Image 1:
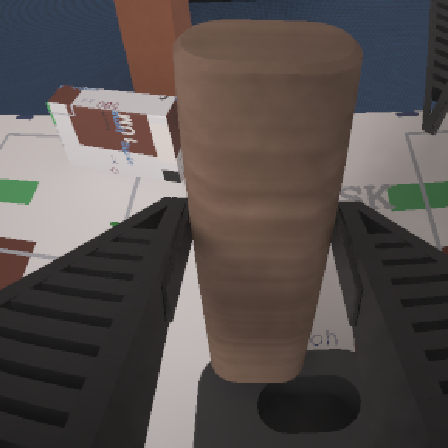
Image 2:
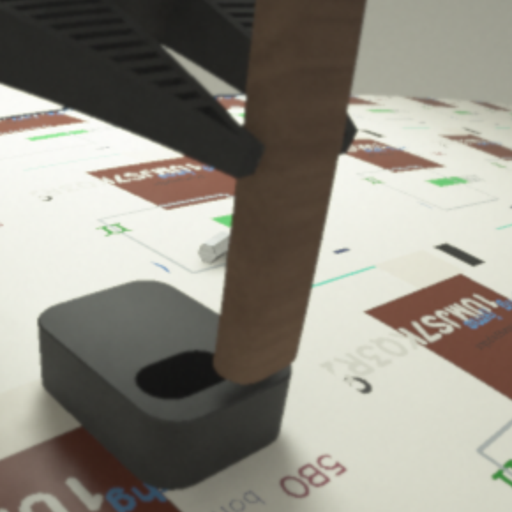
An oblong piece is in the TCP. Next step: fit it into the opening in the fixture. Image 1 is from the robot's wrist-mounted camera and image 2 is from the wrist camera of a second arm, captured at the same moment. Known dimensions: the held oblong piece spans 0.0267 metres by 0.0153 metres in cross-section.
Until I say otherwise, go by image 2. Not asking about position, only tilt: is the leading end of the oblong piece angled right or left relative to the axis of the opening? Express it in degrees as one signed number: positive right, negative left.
-0.7

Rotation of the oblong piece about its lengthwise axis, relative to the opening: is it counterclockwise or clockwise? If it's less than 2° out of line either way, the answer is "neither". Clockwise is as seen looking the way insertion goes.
neither

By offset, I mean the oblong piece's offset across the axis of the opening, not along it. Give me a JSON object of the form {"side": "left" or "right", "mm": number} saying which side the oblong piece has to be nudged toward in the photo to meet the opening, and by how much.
{"side": "left", "mm": 19.3}

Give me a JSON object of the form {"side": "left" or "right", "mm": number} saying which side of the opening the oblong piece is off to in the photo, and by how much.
{"side": "right", "mm": 19.3}

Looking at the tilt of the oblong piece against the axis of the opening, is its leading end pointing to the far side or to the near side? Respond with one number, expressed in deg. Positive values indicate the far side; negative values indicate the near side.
+5.6

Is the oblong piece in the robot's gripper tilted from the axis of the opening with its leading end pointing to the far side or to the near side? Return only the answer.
Far side
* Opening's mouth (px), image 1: (309, 404)
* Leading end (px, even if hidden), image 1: (257, 361)
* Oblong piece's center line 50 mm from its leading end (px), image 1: (260, 267)
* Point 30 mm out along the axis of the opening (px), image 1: (314, 375)
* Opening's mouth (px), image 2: (184, 373)
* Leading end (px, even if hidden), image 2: (255, 360)
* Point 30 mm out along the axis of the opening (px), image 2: (192, 276)
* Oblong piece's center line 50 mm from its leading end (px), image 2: (283, 195)
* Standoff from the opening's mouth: 0.0057 m
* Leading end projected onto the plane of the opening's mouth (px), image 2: (253, 377)
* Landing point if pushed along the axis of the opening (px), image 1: (258, 367)

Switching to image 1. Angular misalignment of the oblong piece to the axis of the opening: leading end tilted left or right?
Left

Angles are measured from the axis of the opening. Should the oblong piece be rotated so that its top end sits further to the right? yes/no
no
